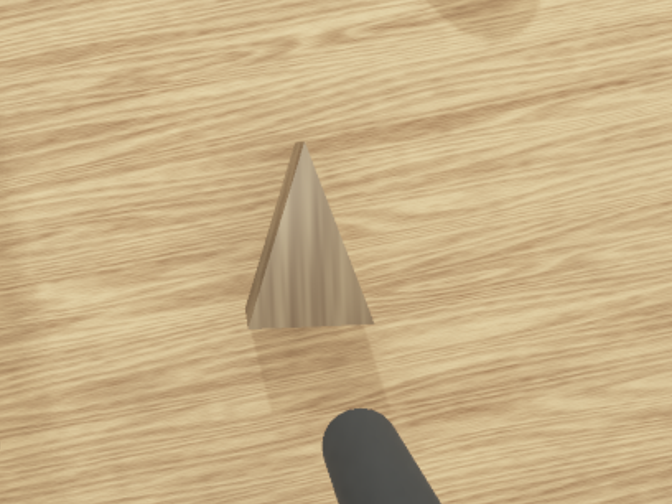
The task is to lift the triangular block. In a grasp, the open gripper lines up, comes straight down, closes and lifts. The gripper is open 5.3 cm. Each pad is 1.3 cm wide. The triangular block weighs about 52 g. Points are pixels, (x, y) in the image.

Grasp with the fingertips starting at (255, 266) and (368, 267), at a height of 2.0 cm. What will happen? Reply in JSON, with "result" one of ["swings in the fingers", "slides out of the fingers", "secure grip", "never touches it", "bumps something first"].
{"result": "secure grip"}
